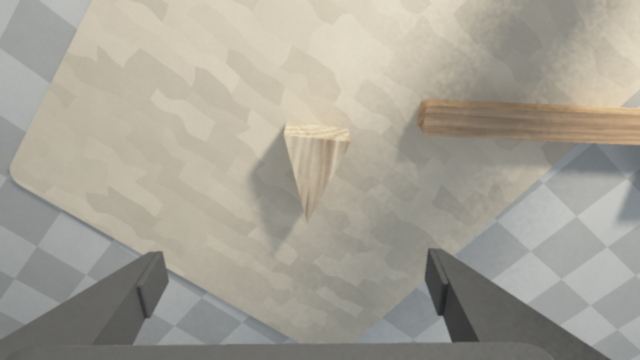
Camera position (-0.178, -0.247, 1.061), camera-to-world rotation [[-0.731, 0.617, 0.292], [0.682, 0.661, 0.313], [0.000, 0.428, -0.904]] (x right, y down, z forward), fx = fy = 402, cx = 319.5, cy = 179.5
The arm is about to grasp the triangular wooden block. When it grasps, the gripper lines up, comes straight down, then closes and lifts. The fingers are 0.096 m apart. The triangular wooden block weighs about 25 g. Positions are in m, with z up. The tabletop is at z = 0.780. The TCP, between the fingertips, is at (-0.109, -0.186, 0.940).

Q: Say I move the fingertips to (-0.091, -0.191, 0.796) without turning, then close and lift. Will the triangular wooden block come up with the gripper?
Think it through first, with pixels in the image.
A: Open fingertips: (217, 148) and (353, 147)
Their height above the table: 0.016 m
Way in: clear.
The fingers overlap it by 0.012 m from their tips.
Width at the pads: 0.042 m
Once gripped, the pads press on it about 20° from head-on.
Weight: about 25 g
Center of mass: (314, 160), 0.011 m horizontally from the middle of where it's gripped
The pads can hold that.
Answer: Yes

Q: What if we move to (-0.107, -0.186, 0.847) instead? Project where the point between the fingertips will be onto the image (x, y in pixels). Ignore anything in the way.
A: (302, 167)

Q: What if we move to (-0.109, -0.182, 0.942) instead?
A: (303, 273)

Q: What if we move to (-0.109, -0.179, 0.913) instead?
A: (310, 235)

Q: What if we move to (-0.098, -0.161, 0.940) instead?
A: (322, 316)
